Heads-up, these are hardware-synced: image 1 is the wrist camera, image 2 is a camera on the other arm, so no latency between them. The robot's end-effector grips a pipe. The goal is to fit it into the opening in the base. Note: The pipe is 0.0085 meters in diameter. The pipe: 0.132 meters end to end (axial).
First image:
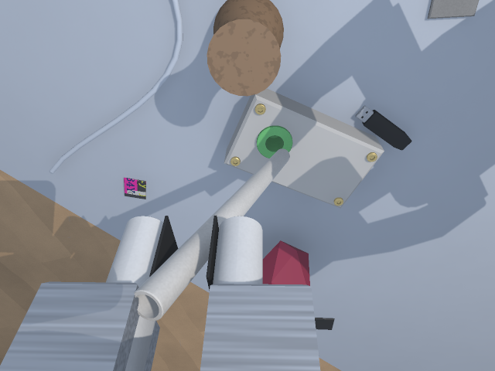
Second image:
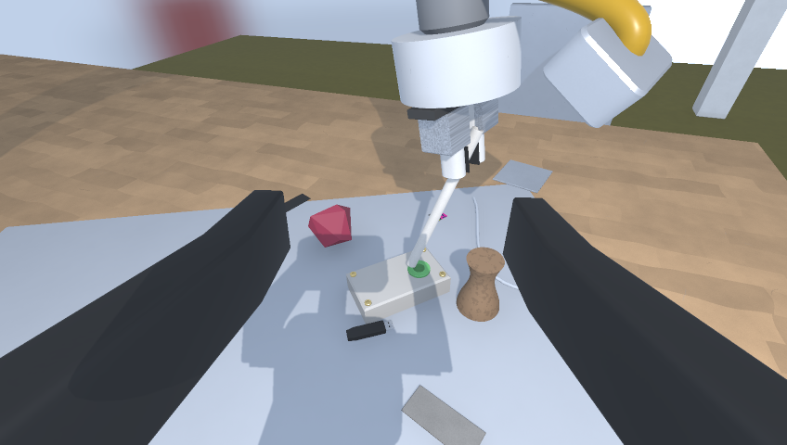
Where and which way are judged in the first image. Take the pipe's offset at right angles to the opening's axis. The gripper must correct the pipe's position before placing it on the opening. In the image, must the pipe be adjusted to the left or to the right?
To the left
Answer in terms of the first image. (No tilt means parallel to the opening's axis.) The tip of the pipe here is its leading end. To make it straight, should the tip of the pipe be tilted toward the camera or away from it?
The tip should be tilted 15° toward the camera.
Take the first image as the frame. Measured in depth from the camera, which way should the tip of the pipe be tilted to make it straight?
Toward the camera
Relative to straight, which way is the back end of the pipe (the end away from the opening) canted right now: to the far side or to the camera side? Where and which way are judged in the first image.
Camera side
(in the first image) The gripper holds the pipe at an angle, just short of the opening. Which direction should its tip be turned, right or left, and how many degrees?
Left, 15 degrees
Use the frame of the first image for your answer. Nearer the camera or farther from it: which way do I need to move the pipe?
Nearer the camera.
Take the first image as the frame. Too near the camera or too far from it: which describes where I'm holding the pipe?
Too far from it.
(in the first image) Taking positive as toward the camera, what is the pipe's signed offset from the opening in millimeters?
-5.6 mm
